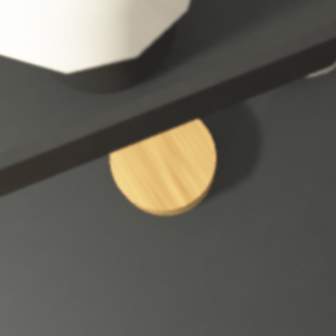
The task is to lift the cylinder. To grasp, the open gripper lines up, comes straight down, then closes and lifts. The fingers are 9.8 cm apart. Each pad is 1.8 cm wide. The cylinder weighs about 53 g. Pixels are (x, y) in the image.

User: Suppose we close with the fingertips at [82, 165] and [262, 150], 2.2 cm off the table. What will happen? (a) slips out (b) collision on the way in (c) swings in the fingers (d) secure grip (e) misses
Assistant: d
